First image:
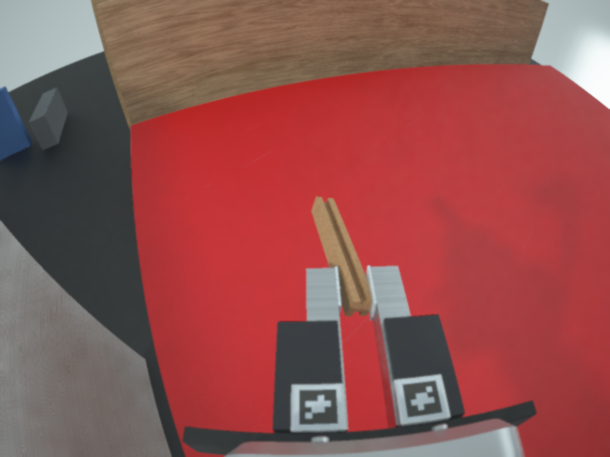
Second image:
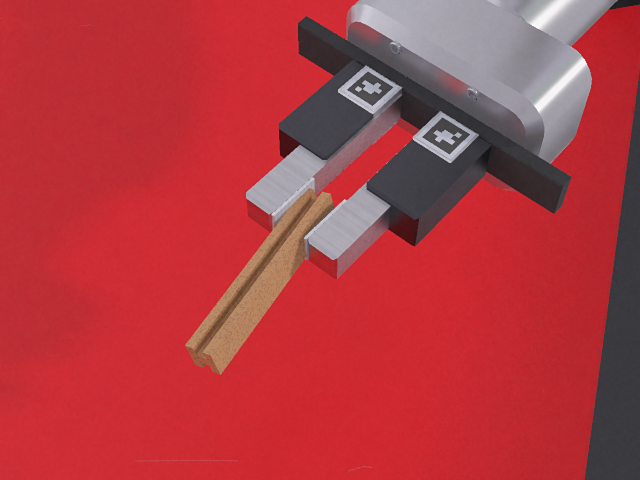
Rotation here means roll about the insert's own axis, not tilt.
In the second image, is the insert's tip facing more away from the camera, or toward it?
Toward
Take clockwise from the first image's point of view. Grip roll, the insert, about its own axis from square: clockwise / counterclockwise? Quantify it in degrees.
16° clockwise
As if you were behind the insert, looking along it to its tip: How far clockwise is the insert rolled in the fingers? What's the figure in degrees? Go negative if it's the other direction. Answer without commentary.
16
